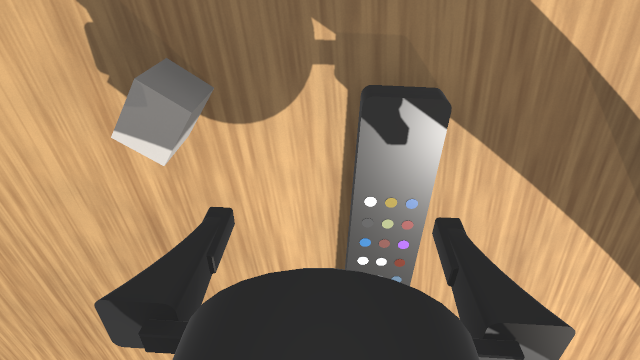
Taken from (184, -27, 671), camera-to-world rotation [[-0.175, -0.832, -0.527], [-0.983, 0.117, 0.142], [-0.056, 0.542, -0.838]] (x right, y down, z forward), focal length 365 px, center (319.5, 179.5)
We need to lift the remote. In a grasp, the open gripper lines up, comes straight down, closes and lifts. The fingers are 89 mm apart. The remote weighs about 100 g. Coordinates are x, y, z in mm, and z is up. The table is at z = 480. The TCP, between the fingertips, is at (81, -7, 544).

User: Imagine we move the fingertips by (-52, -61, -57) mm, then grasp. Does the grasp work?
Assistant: No.
